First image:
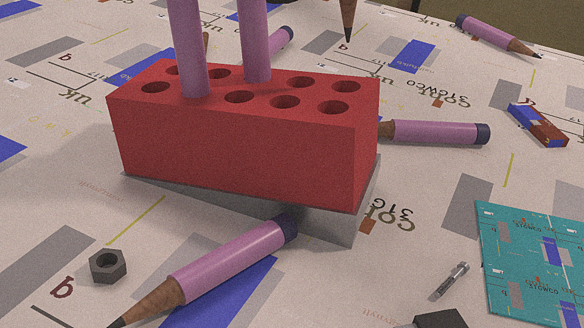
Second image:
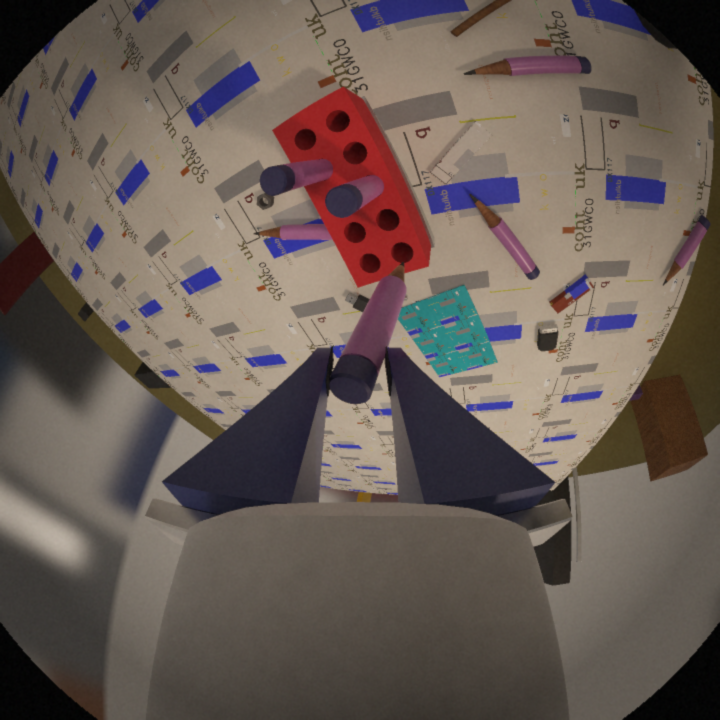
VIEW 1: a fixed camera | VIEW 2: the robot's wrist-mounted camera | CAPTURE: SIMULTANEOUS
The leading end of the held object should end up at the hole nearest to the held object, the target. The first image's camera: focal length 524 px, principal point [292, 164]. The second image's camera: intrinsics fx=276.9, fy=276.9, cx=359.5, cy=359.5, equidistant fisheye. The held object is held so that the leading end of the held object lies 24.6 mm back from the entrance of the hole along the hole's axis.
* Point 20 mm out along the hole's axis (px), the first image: [346, 52]
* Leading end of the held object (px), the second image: [403, 263]
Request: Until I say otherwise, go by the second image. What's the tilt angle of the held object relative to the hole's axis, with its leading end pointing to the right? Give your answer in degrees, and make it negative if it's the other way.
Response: 2
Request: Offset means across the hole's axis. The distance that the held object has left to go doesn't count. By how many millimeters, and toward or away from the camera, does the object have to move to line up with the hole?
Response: 2.7 mm away from the camera.
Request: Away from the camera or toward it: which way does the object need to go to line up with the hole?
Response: away
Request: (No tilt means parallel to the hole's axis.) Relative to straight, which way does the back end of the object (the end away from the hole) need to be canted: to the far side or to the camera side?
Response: Camera side
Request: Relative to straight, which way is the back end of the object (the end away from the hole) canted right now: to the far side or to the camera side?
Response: Far side
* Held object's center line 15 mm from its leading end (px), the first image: [348, 15]
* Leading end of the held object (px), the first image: [347, 42]
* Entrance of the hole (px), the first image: [345, 86]
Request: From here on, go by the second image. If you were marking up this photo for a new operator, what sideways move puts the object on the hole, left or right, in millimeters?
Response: Left, 3.1 mm
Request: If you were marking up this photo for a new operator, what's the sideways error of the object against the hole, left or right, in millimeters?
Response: Right, 3.1 mm
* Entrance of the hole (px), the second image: [402, 252]
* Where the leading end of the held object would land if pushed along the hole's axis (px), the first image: [347, 83]
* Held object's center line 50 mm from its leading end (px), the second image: [387, 300]
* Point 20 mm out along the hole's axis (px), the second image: [398, 262]
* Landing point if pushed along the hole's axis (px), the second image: [407, 251]
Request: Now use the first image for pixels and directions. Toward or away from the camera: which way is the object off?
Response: Away from the camera
